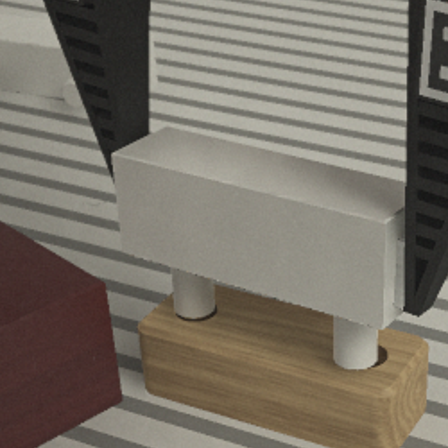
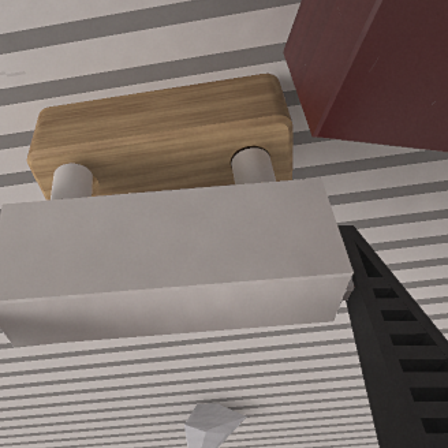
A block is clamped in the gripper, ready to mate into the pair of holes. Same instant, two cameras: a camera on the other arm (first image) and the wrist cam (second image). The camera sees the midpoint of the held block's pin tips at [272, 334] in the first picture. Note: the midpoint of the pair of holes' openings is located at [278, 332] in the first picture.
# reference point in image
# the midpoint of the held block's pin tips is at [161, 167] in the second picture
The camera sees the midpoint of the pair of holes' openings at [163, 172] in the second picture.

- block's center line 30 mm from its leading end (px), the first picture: [267, 201]
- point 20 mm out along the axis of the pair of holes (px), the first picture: [275, 249]
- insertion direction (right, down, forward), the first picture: [0.01, 0.78, 0.63]
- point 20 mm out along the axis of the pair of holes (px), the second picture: [164, 239]
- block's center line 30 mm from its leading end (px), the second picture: [167, 281]
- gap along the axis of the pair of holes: 1 mm
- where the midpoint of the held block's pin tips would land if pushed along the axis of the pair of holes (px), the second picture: [161, 164]
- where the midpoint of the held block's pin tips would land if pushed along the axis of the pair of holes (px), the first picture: [272, 338]

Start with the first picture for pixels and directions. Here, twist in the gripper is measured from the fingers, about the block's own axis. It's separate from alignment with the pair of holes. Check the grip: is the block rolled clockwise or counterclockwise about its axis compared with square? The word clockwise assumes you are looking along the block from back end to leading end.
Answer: counterclockwise

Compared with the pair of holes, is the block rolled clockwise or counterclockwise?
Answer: clockwise

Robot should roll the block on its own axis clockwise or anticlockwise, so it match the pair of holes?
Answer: anticlockwise

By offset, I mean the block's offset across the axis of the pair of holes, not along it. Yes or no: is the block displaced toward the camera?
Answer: Yes

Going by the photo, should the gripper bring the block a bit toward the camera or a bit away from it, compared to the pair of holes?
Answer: A bit away from the camera, 2 mm.

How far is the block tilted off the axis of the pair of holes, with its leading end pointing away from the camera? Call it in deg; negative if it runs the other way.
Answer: -4

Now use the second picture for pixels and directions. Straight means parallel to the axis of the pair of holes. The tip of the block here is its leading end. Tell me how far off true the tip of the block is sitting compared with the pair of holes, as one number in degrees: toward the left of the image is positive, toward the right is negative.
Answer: 2°
